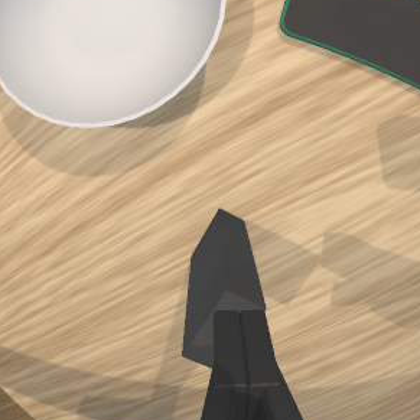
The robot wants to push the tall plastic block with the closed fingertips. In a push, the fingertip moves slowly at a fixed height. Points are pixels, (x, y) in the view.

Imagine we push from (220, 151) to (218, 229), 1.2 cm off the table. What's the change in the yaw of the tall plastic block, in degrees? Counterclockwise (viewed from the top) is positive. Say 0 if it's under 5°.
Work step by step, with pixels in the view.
In the view, it goes mostly down.
The center of mass is at (219, 275). Projected to the push's height, it's at (217, 244).
The push's line passes through the center of mass.
Pushing down, through the center of mass, slides it with almost no turn.
Answer: 0
